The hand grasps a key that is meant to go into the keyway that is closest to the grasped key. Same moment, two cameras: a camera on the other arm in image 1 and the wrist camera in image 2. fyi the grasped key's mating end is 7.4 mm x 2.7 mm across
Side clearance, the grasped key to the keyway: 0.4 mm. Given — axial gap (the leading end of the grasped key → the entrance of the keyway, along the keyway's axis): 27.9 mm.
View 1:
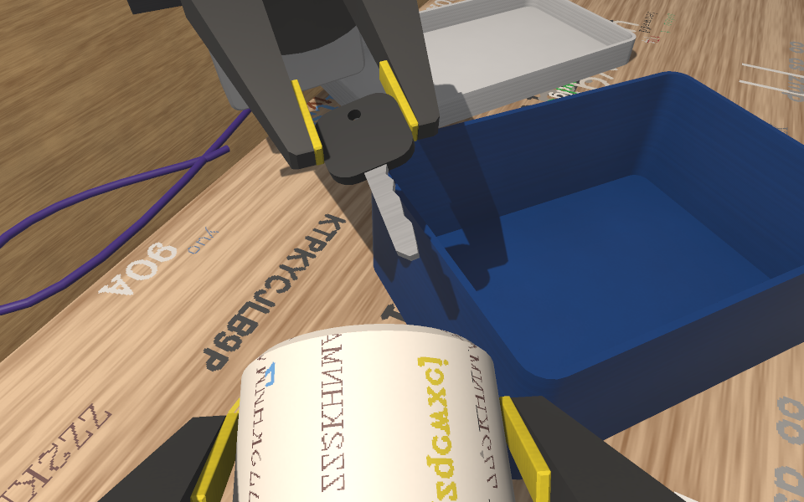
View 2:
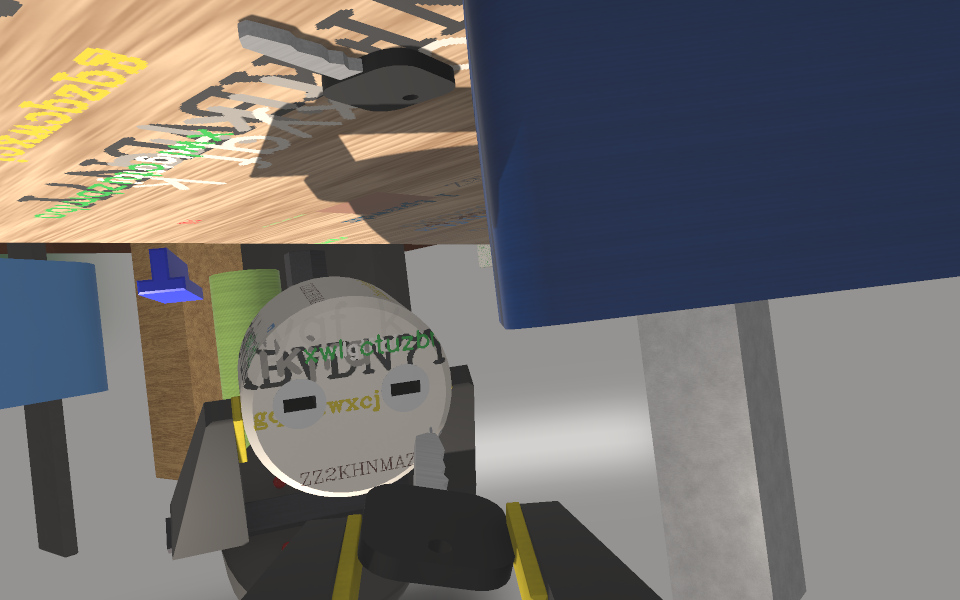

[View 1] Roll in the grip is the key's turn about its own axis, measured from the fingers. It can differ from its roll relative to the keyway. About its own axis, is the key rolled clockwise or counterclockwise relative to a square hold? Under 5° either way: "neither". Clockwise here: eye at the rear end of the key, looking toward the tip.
clockwise
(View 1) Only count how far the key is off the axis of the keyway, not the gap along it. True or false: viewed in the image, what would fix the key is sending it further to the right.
True
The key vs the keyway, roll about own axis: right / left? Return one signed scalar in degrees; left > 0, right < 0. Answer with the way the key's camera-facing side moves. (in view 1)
13
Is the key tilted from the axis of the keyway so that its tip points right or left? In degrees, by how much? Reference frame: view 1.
right, 15°
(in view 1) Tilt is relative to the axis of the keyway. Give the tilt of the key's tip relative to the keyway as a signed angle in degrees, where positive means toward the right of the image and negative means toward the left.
+15°
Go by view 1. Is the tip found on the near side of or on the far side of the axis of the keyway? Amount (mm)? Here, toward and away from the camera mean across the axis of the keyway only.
near side, 3 mm
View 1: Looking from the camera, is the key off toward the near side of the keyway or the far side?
Near side
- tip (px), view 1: [414, 256]
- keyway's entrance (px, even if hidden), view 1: [430, 368]
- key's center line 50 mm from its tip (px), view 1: [355, 118]
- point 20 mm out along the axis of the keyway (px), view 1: [422, 290]
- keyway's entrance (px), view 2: [405, 388]
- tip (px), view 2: [430, 438]
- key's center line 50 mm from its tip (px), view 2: [437, 558]
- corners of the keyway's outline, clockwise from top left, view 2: [390, 384], [420, 379], [420, 391], [391, 396]
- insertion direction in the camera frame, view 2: [-0.35, -0.18, 0.92]
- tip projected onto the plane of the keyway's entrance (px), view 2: [400, 400]
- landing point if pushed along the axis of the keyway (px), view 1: [424, 363]
